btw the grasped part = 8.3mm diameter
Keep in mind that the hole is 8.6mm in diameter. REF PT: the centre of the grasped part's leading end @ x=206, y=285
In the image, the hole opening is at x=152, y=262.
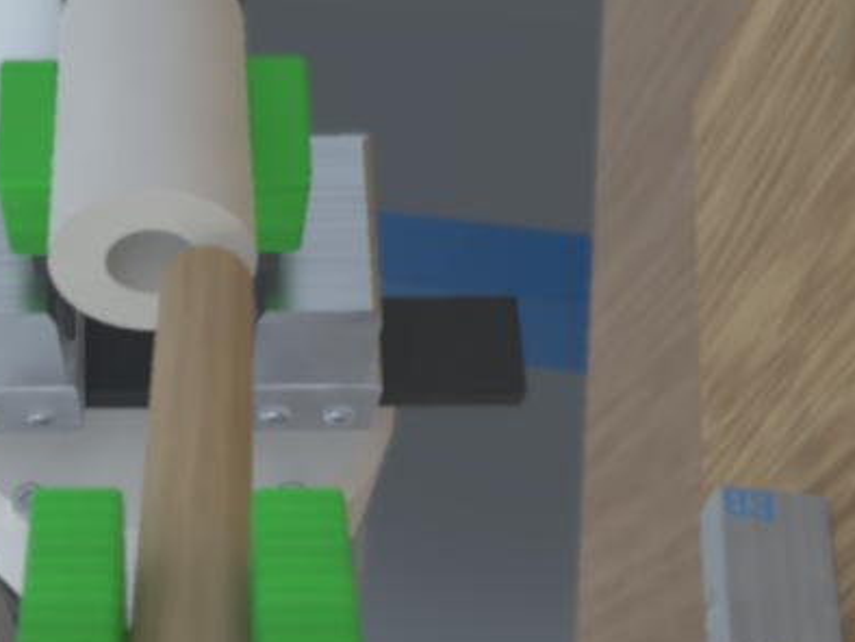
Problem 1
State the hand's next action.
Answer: Swing the grasped part's tail end 3 deg right and 16 deg to the far side, pivoting on its tip. Move the grasped part 5 mm left and 1 mm to the near side. Then slide it straight in.
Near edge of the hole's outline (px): x=151, y=229
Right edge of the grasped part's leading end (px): x=253, y=285
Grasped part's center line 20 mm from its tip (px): x=200, y=418
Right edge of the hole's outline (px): x=199, y=261
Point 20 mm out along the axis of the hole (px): x=152, y=442
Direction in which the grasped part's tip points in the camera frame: [0.07, -0.48, 0.87]
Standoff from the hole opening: 2 mm
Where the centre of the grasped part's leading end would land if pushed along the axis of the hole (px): x=206, y=269
